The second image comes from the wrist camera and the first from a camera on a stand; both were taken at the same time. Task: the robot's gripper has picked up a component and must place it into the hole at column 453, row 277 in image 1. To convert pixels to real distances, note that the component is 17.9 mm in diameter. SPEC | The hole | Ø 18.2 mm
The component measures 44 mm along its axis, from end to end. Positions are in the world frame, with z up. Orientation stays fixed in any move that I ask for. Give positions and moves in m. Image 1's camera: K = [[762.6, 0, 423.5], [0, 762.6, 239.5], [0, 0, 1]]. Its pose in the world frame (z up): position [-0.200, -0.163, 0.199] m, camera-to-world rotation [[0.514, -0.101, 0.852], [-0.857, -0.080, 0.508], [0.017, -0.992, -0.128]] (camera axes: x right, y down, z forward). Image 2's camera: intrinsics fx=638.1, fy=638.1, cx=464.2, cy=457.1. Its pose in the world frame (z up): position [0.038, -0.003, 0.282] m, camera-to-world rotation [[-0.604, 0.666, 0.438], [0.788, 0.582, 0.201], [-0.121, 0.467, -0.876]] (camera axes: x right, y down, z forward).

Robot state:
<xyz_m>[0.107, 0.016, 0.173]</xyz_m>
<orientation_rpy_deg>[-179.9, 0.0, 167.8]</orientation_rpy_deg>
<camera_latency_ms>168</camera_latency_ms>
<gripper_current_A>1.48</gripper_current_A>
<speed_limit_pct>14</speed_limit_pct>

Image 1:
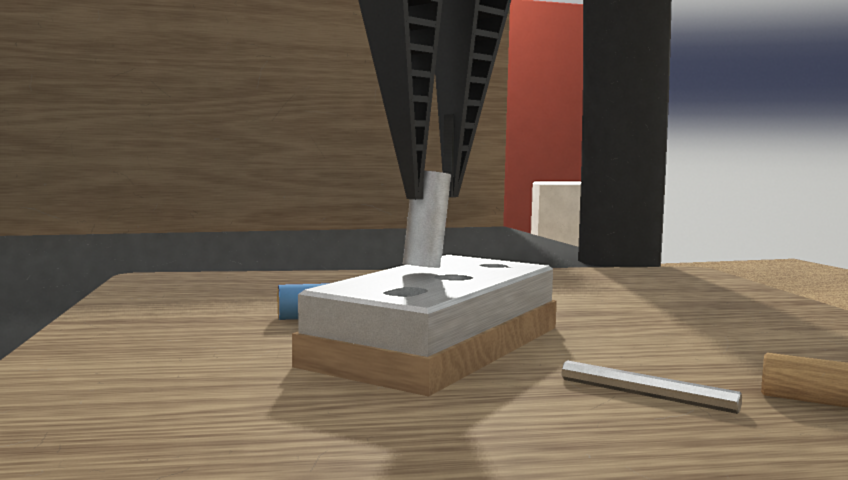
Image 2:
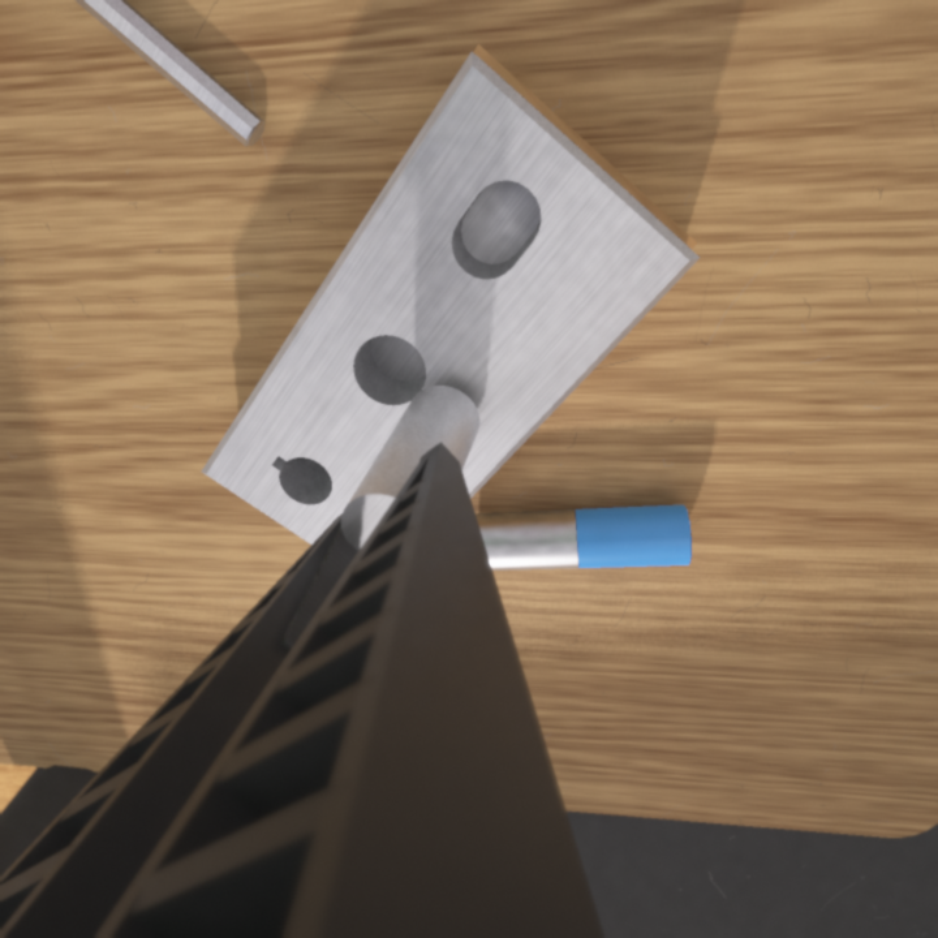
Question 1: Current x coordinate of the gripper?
0.107
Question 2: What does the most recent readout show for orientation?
[-179.9, 0.0, 167.8]
